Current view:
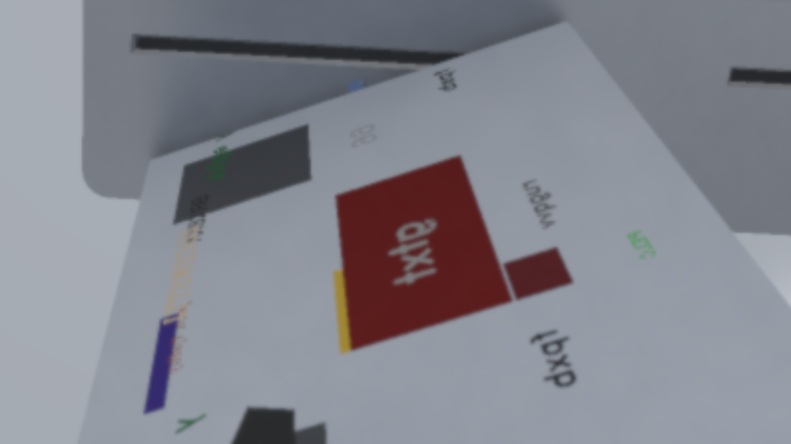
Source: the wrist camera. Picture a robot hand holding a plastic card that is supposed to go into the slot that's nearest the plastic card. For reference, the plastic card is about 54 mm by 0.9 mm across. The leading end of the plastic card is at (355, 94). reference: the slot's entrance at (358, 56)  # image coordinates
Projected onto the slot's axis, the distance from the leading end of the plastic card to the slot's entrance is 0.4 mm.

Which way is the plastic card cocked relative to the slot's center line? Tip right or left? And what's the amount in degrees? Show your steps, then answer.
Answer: Tip at (355, 94)
50 mm back along its center line: (398, 353)
If it were straight, that would be at (398, 353)
The difference has a component of 0.0 px left
At about 12.96 px/mm, that's 0.0 / 12.96 = 0.0 mm
Its rear end leans asin(0.0 / 50) = 0° that way
=> 0°
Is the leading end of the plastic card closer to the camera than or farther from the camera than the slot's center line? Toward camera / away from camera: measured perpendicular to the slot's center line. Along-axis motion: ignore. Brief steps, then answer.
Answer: Tip at (355, 94), slot at (358, 56)
Gap along the axis ≈ 0.4 mm
Pushed straight in, it lands at (354, 93)
Its miss has a component of 35.8 px farther from the camera
Scale that way ≈ 7.57 px/mm
Offset = 35.8 / 7.57 = 4.7 mm
=> farther
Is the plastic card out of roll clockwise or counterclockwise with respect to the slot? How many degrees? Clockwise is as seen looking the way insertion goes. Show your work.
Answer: Across its tip, its midline runs from (162, 158) to (556, 27)
Matched to the slot, that would run from (147, 83) to (563, 105)
So it's rolled about 23° counterclockwise
=> 23° counterclockwise
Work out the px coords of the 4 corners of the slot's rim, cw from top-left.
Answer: (140, 38), (577, 61), (575, 74), (140, 50)
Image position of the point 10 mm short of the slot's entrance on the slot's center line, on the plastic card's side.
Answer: (364, 88)
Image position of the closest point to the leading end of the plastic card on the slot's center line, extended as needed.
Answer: (358, 57)
